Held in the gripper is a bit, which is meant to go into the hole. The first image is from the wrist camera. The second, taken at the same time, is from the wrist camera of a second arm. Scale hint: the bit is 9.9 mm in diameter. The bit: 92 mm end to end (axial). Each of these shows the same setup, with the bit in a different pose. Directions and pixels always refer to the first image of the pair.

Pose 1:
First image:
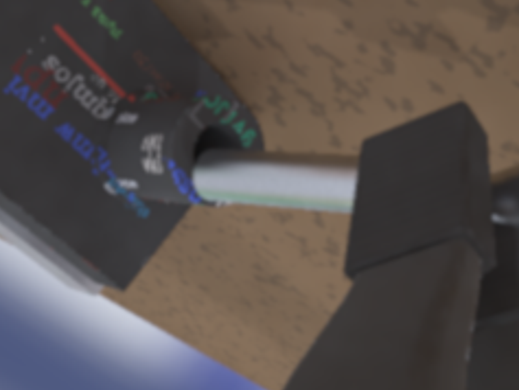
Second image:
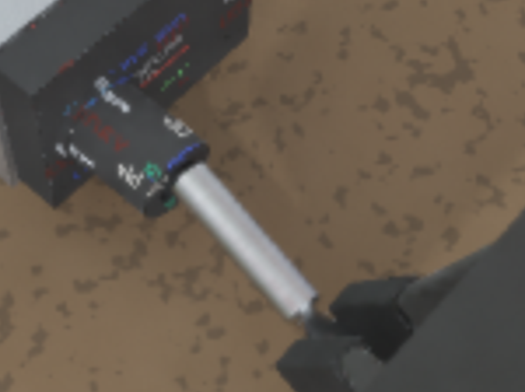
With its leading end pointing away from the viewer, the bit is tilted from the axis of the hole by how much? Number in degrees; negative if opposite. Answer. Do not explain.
-10
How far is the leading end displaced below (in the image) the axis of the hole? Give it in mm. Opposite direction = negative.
4.6
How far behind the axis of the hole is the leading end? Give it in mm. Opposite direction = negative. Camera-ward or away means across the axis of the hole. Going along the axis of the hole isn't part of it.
-3.5
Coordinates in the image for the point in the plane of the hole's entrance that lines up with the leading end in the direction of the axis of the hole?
[202, 173]

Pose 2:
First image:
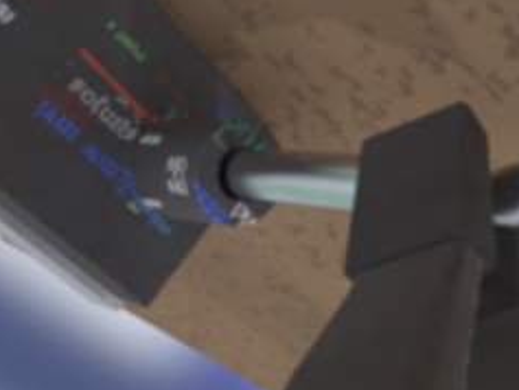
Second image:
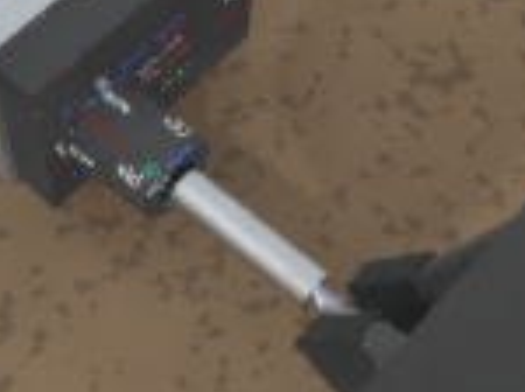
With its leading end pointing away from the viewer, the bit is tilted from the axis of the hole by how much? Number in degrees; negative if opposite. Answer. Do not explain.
0
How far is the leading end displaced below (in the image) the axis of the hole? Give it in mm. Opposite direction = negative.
0.0
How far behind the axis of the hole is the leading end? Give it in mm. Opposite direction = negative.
0.0
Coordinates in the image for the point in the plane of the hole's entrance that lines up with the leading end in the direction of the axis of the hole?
[243, 172]

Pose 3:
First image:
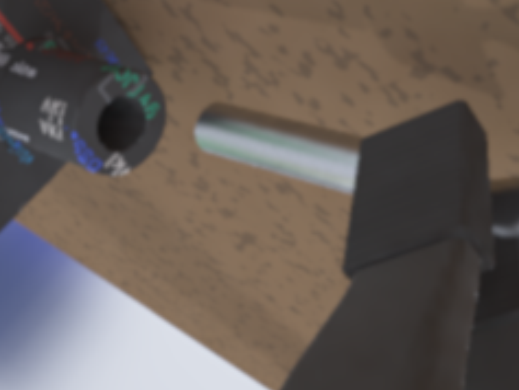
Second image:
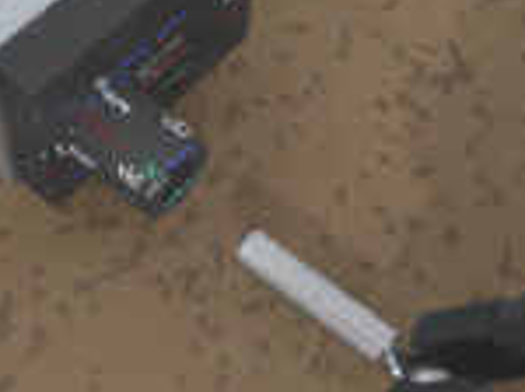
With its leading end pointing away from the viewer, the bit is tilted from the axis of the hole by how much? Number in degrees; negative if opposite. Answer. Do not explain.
2
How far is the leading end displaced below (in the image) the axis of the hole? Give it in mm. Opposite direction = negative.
-5.0
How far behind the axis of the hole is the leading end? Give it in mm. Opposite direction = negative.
2.3
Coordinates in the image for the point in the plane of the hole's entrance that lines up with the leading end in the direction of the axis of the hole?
[141, 103]

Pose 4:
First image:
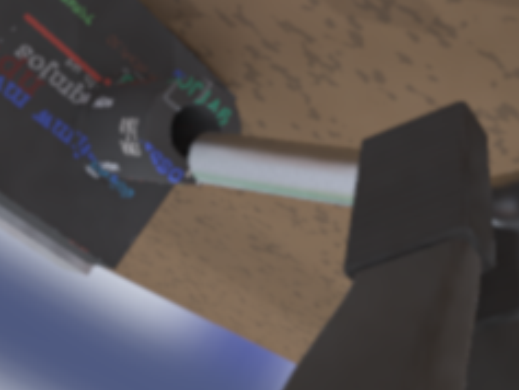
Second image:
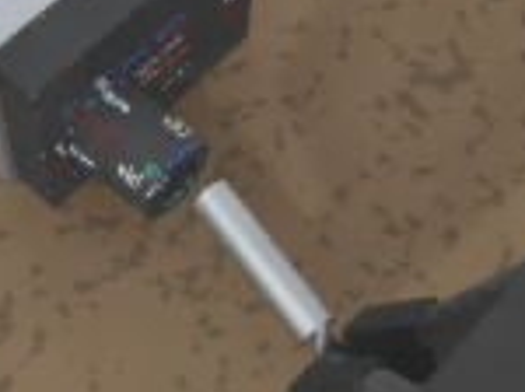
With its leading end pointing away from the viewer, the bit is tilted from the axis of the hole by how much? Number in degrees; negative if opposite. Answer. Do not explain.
-12
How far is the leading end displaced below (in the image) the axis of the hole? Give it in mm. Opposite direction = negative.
4.9
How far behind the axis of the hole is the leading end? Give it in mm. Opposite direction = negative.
-3.3
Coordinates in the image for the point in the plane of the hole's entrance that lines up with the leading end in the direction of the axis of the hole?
[180, 155]
